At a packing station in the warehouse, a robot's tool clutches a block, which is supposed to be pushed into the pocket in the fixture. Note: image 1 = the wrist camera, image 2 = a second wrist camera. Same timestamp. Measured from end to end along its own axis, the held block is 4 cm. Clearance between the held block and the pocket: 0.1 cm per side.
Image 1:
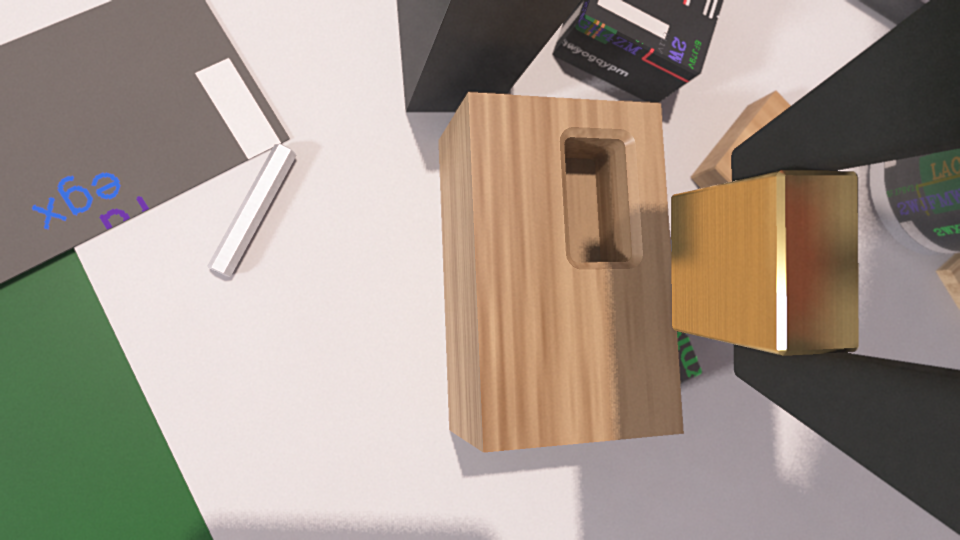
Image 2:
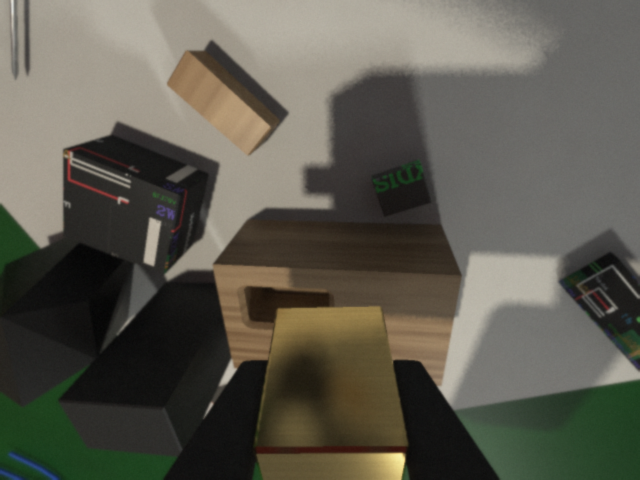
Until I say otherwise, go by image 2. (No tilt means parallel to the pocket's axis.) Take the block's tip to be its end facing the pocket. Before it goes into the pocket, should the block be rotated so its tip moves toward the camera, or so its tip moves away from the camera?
It should be rotated so its tip moves away from the camera.
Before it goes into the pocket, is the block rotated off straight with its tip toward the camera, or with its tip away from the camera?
It's rotated with its tip toward the camera.
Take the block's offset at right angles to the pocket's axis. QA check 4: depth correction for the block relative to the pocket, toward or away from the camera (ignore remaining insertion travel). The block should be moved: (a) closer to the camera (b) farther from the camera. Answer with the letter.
b
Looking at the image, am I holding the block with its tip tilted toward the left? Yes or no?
Yes
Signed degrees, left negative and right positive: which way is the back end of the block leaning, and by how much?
+8°
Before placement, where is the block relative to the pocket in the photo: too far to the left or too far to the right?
It's too far to the right.
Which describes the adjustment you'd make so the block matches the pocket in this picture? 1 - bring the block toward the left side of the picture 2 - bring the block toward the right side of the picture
1
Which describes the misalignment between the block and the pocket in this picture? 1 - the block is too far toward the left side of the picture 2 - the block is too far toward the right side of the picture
2
